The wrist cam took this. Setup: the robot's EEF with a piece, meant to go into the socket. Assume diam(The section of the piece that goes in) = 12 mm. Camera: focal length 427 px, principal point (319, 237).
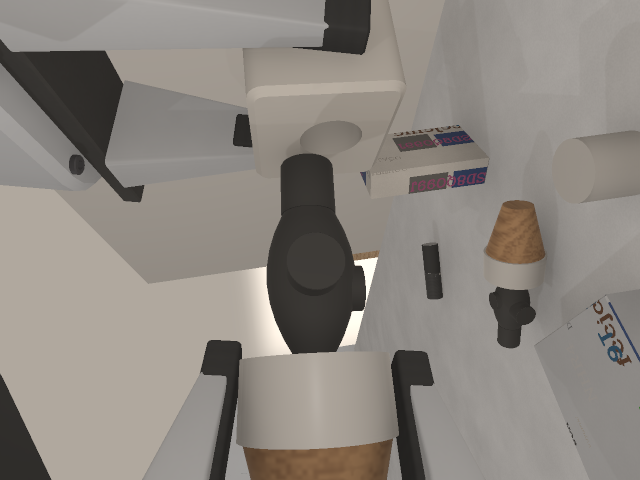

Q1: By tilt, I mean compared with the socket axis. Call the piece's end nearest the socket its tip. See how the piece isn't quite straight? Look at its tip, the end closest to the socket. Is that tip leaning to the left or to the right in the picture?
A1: Right
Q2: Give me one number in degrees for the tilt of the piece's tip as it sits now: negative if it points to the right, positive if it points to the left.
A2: -3.7°
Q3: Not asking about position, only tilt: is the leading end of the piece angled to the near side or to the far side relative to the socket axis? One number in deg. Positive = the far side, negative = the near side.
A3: 0.7
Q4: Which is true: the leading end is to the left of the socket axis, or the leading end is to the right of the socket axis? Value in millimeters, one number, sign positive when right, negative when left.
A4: -6.2
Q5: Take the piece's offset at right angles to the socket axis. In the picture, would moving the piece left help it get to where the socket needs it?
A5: No
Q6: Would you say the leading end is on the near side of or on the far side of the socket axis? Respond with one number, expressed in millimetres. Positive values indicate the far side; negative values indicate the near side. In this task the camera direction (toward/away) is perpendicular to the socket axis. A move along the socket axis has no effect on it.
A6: 5.8
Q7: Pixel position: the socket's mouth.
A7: (331, 138)
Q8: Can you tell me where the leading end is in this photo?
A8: (306, 165)
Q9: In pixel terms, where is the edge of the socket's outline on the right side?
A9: (362, 134)
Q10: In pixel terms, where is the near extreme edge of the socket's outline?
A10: (329, 121)
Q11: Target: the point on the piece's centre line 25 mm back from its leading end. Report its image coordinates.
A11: (310, 272)
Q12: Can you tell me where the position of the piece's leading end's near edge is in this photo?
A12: (304, 153)
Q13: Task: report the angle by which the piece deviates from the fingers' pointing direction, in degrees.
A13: 32.6
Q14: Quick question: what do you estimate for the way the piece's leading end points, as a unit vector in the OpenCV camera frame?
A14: [-0.05, -0.95, 0.31]
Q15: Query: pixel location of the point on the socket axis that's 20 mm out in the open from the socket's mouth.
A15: (342, 224)
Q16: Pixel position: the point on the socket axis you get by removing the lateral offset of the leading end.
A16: (332, 149)
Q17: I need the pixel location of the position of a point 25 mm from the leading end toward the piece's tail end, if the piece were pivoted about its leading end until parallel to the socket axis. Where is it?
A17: (318, 271)
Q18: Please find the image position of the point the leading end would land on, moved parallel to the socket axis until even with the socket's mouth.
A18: (305, 155)
